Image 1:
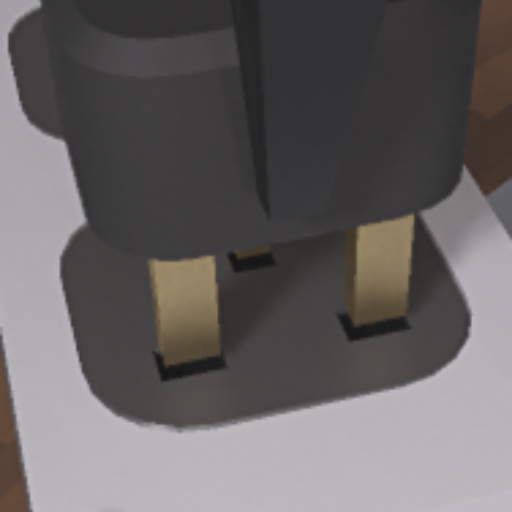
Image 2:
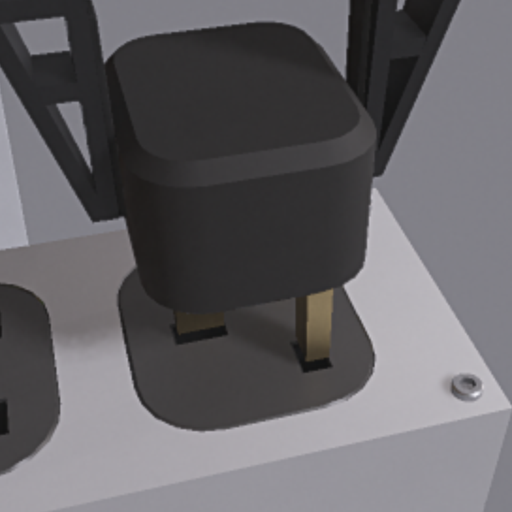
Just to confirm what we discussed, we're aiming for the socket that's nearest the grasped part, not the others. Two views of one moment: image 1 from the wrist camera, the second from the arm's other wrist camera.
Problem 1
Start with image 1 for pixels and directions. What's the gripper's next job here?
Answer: It's lined up and straight, so guide it straight in.
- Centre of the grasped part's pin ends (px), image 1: (261, 277)
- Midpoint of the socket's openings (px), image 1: (261, 284)
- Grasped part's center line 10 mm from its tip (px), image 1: (259, 212)
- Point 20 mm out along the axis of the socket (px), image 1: (257, 151)
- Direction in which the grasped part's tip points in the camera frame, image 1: [0.00, 0.71, 0.70]
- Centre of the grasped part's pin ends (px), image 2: (241, 315)
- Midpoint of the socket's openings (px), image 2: (240, 322)
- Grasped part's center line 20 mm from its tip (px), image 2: (237, 223)
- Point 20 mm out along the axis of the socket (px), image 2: (236, 230)
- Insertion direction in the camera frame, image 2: [0.00, 0.71, 0.70]
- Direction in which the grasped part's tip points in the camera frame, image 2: [0.00, 0.71, 0.70]
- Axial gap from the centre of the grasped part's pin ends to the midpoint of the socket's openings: 1.4 mm
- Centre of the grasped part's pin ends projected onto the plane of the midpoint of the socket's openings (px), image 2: (241, 321)
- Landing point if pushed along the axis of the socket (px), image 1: (262, 285)
